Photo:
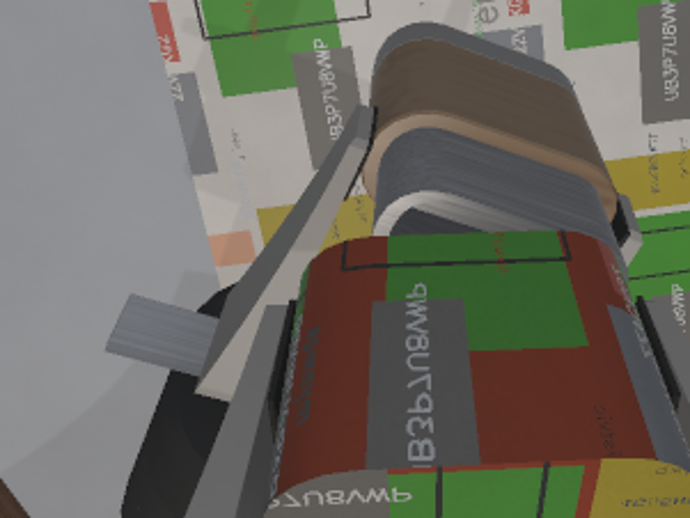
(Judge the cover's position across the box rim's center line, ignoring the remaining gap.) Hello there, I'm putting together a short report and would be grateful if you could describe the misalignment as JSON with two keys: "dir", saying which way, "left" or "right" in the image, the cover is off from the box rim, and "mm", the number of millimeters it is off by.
{"dir": "left", "mm": 7.9}
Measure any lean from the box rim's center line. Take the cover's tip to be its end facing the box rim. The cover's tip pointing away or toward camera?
toward
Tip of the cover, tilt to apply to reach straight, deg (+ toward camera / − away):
-5°
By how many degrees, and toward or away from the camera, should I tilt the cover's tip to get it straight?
5 degrees, away from the camera.
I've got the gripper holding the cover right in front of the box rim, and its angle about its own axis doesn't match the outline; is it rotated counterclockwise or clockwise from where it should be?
It's rotated 23° counterclockwise from where it should be.
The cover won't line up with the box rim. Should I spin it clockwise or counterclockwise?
Spin it 23° clockwise.
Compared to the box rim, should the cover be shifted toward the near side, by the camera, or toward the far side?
Toward the far side, 3.3 mm.
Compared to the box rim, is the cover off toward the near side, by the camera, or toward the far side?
Toward the near side, 3.3 mm.
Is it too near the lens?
Yes
